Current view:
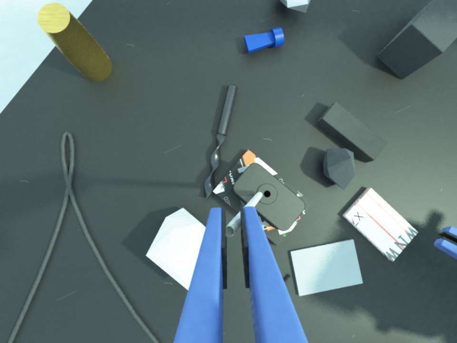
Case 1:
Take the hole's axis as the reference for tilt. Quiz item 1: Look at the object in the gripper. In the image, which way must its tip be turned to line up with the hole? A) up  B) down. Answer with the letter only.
B

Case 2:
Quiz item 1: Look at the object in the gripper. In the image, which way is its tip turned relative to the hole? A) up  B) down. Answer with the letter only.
A

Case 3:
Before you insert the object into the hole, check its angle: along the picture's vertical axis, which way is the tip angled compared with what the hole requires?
Up

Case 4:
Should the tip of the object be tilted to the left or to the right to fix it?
The tip should be tilted to the left.

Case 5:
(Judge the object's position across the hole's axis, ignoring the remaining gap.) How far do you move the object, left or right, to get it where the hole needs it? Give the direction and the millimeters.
6.8 mm right
